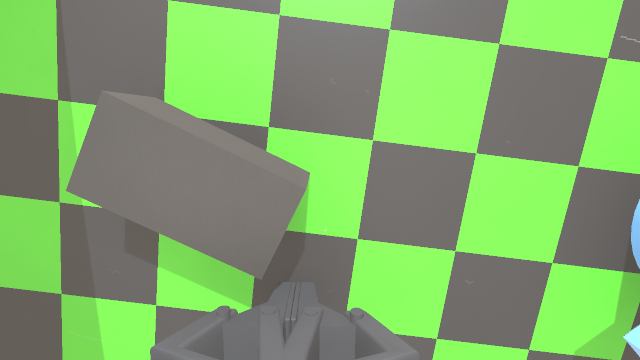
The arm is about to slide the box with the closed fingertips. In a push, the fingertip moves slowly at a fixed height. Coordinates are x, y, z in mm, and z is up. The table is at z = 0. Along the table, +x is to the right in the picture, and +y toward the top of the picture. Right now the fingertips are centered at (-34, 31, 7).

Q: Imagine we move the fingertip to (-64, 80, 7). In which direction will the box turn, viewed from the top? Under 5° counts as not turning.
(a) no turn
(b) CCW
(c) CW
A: b
